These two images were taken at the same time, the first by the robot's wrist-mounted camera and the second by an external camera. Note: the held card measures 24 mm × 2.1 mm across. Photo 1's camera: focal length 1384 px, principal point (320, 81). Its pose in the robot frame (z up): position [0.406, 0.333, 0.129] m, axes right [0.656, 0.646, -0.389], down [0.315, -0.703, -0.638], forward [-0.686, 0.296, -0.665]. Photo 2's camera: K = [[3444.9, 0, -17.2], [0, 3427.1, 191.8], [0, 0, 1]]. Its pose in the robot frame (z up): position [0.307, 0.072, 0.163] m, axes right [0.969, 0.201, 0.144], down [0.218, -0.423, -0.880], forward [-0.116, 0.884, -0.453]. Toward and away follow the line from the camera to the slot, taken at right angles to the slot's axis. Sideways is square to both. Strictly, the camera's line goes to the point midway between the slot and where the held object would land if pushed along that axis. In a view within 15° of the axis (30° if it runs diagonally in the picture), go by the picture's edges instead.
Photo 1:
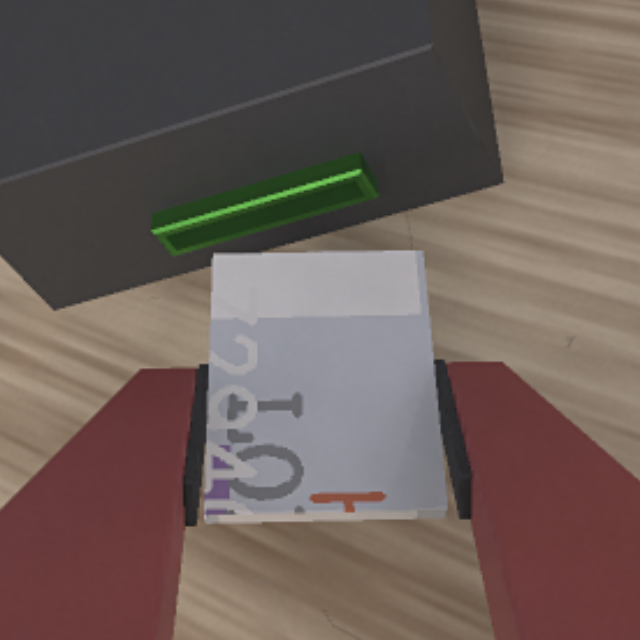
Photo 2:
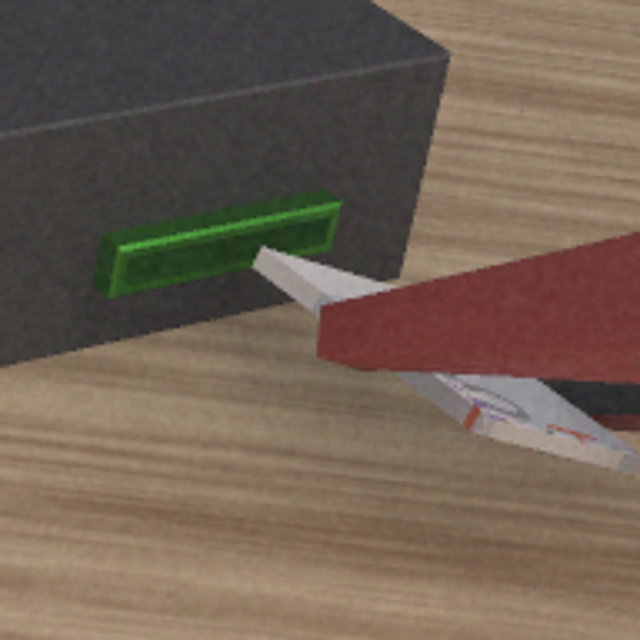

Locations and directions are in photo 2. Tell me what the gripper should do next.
Turn the held card 23 deg counterclockwise, as seen from its back end. Shift the held card 3.9 mm toward the bottom of the picture and 5.6 mm to the near side. Then slide it straight in.
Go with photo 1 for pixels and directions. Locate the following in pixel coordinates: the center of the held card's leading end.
(318, 256)
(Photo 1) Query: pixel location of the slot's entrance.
(263, 216)
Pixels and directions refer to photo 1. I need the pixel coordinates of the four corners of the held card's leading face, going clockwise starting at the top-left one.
(212, 252), (422, 248), (421, 260), (213, 264)
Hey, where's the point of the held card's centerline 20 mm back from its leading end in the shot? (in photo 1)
(322, 409)
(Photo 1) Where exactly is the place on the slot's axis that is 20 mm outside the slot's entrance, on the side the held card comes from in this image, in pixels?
(263, 358)
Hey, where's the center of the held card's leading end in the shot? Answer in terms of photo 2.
(335, 279)
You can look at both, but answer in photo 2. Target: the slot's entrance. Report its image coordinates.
(229, 250)
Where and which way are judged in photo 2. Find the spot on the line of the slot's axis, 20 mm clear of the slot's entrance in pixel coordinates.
(362, 350)
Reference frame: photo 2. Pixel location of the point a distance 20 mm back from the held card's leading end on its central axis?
(474, 381)
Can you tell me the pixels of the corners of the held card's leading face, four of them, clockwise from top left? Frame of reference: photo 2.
(260, 246), (417, 293), (407, 311), (250, 265)
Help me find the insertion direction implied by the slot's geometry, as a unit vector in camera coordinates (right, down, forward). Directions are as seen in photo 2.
[-0.56, -0.45, 0.70]
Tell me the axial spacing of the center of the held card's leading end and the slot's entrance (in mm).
8.0
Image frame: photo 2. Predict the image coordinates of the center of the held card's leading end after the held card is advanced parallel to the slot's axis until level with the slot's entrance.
(283, 241)
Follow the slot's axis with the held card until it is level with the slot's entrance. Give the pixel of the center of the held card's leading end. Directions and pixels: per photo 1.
(316, 202)
